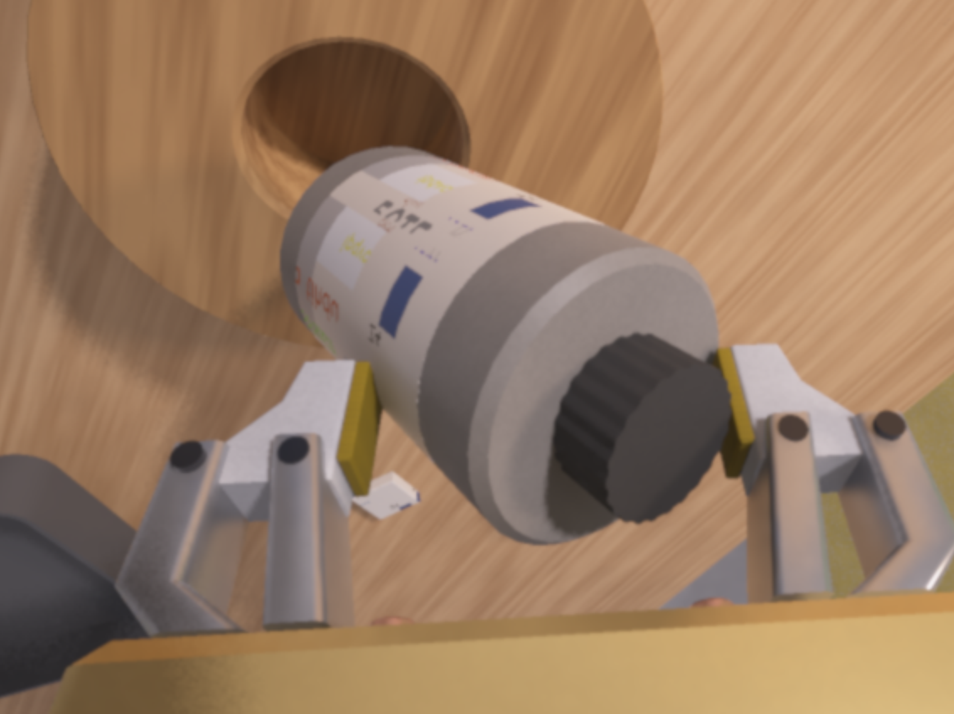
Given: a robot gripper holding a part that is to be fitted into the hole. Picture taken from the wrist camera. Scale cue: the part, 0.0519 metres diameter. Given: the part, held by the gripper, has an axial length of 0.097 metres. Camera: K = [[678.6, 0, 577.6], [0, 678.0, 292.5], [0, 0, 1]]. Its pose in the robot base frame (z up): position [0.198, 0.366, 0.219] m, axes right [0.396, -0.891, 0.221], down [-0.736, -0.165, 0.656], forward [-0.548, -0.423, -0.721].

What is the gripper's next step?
Swing the part's back end 23° left and 20° away from the camera, pivoting on its leading end. Move the part 7 mm left and 7 mm towards the camera. Then push it straight in.

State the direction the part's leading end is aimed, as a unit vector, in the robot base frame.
[-0.39, 0.32, -0.87]

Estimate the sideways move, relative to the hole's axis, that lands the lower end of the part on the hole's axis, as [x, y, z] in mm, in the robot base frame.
[5.0, 8.7, 0.0]

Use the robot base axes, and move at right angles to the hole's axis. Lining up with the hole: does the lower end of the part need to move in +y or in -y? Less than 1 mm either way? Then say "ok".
+y

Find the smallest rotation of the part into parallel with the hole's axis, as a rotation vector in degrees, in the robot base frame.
[-19, -23, 0]
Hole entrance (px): [357, 149]
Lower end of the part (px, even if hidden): [387, 251]
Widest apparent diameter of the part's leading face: 196 px
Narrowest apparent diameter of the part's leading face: 174 px
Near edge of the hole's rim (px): [355, 45]
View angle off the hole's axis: 30°
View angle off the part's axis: 30°
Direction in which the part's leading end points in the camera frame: [-0.63, -0.34, 0.70]
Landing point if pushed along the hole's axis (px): [384, 172]
